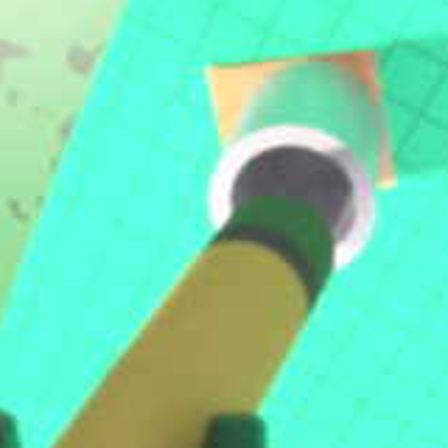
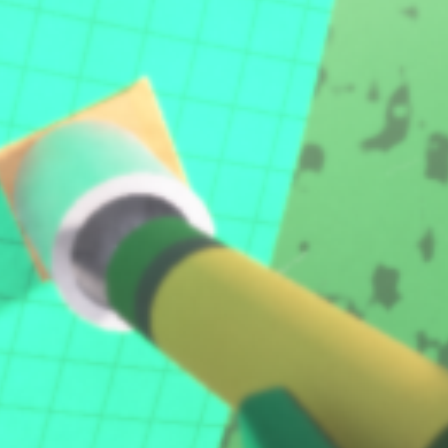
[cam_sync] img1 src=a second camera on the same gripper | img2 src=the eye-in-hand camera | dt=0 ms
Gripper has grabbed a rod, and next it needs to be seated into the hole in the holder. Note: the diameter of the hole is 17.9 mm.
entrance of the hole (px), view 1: (292, 204)
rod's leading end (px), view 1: (277, 249)
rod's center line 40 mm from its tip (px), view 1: (167, 419)
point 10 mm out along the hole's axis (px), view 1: (284, 235)
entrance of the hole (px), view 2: (134, 253)
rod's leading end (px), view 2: (160, 274)
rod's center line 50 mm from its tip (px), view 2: (371, 417)
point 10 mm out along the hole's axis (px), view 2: (153, 278)
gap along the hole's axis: 12.0 mm
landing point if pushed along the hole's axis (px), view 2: (137, 245)
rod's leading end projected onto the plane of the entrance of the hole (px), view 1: (288, 211)

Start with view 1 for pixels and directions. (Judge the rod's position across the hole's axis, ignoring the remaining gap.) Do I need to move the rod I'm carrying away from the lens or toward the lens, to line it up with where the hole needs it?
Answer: I need to move it toward the lens.

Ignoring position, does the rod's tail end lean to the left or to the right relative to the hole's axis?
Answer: left

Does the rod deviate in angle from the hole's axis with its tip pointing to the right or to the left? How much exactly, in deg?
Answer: right, 9.3°

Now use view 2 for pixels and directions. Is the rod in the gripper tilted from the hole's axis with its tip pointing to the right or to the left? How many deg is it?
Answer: left, 9.4°

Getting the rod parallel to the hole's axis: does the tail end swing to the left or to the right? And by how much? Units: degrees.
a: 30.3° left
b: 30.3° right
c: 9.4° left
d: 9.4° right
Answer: c
